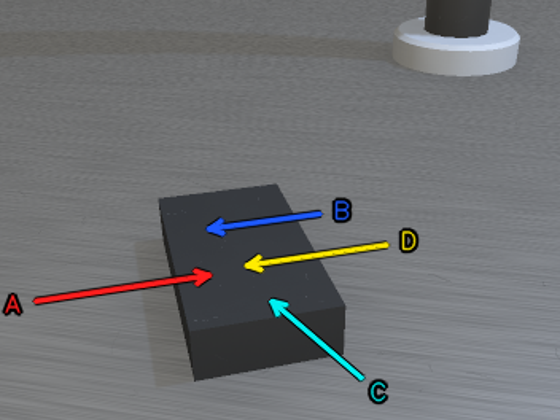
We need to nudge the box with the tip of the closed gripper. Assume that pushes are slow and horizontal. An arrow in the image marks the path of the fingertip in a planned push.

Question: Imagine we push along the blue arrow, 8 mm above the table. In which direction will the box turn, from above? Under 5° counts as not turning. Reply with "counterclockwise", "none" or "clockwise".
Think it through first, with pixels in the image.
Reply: The push goes from (319, 214) to (209, 228).
In the image, it goes mostly left.
The center of mass is at (241, 268). Projected to the push's height, it's at (241, 273).
The push's line passes above the center of mass.
Pushing left, above the center of mass, turns it counterclockwise.
Answer: counterclockwise
